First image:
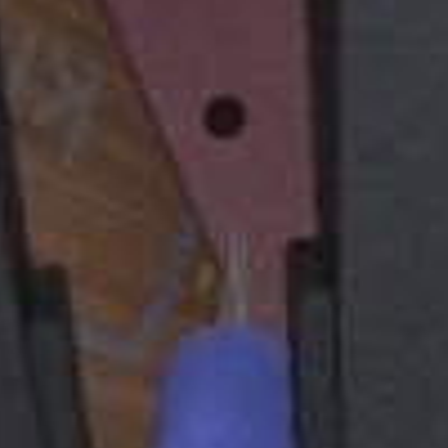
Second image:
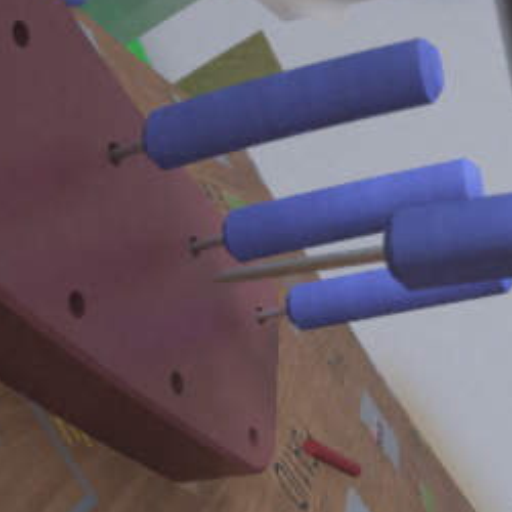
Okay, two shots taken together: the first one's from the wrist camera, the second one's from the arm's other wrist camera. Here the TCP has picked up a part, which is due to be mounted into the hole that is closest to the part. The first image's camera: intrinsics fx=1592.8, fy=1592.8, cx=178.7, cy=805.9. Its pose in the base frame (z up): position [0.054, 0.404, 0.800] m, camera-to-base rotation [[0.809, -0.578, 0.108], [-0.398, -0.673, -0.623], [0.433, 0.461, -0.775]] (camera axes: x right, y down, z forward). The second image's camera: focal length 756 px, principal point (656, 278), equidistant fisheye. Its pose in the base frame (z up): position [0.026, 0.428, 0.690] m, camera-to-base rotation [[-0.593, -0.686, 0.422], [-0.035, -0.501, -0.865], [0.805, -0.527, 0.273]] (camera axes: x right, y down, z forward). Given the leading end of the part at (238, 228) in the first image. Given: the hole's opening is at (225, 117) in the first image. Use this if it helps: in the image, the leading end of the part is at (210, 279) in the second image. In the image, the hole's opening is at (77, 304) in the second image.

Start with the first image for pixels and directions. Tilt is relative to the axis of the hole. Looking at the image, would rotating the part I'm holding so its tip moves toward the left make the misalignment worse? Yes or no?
No
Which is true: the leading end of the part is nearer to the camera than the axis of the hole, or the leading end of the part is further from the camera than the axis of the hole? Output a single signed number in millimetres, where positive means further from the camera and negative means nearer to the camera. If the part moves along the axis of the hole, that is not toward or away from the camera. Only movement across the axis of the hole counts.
1
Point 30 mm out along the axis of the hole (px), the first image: (246, 230)
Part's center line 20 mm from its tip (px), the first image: (233, 323)
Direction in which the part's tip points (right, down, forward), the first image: [0.05, -0.67, 0.74]
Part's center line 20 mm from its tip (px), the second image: (326, 261)
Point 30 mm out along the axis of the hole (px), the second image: (224, 269)
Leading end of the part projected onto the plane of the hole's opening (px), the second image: (78, 310)
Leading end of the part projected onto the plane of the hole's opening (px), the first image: (220, 126)
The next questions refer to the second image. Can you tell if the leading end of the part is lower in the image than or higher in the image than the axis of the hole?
Lower
